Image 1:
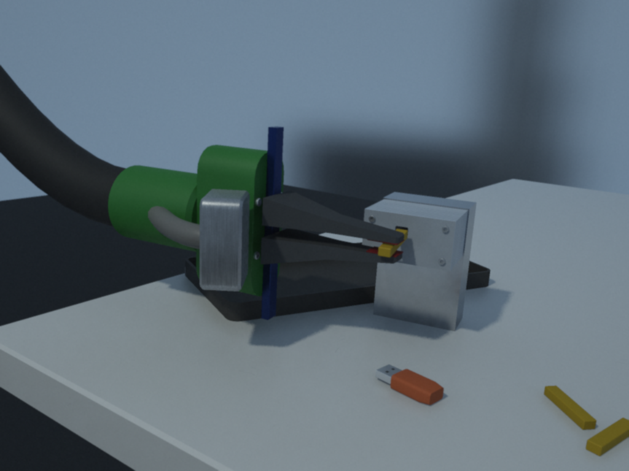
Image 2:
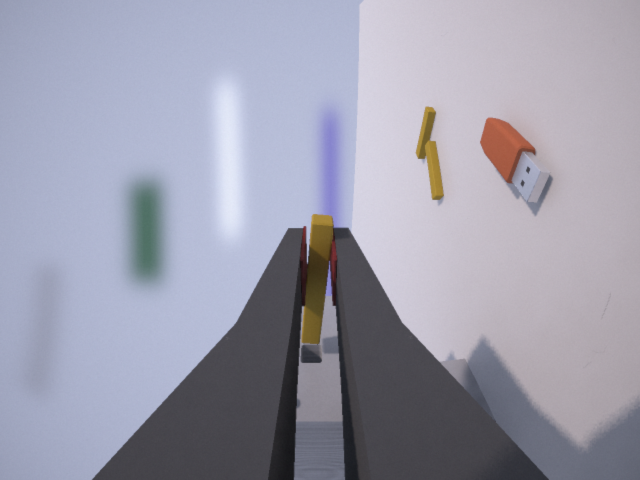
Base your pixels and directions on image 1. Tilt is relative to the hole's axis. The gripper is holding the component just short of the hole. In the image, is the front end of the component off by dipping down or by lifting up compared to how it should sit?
up
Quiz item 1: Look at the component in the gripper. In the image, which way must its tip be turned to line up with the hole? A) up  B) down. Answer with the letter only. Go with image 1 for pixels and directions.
B
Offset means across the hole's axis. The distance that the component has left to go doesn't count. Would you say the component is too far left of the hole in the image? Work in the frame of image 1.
No
